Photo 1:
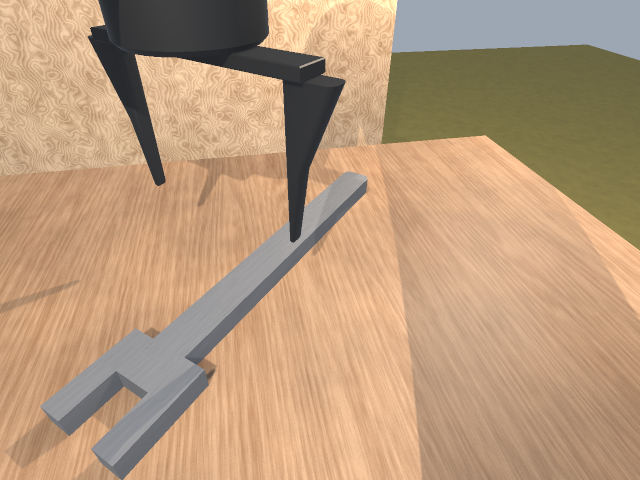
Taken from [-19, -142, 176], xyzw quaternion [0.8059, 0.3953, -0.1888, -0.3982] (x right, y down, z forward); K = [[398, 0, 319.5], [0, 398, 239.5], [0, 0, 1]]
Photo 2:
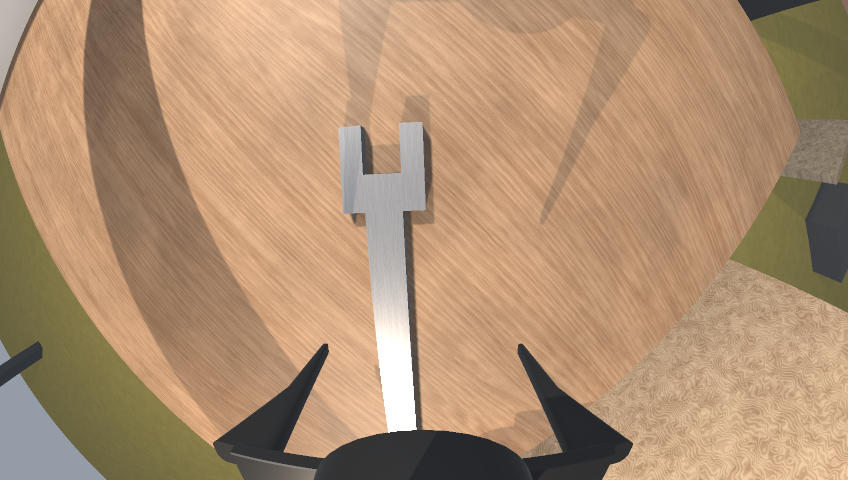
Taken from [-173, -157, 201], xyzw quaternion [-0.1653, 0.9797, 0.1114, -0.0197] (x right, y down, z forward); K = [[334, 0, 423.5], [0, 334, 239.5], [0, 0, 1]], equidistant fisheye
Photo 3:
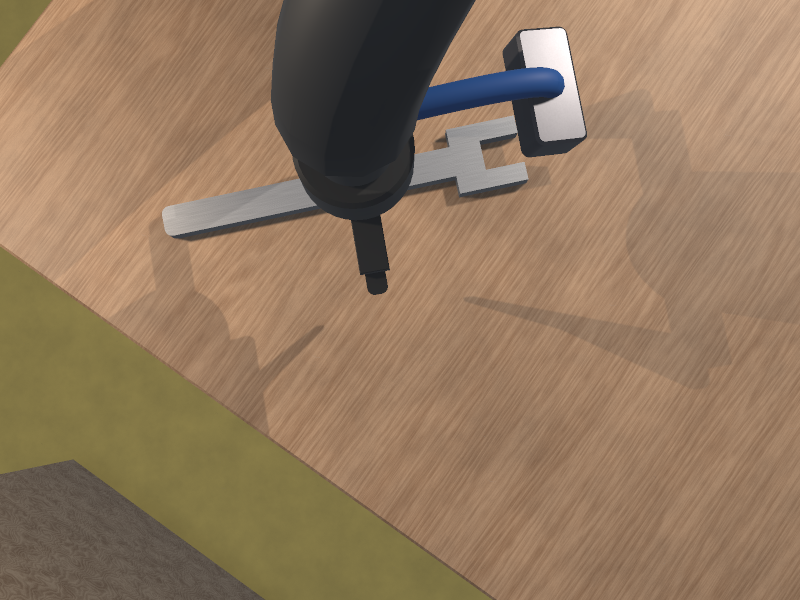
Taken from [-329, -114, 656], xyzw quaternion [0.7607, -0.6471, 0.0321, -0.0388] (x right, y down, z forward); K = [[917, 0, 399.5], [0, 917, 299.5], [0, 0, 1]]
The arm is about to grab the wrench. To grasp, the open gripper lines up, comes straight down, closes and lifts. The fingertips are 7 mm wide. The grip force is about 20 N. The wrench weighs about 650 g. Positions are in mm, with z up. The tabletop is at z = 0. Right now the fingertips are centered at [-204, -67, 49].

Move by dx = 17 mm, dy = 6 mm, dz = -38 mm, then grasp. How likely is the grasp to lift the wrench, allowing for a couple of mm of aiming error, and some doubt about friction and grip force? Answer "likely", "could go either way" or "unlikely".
could go either way

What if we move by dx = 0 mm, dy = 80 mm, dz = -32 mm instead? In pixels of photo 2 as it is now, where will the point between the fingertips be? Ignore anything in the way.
[386, 413]

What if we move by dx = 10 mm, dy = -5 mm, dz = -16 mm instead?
[409, 323]

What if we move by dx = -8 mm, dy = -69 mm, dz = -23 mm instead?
[478, 225]

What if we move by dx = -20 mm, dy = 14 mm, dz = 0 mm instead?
[449, 380]

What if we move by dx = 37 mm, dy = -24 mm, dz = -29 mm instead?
[376, 271]

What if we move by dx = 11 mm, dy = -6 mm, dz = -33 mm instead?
[409, 308]

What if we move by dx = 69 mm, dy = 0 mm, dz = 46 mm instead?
[261, 355]
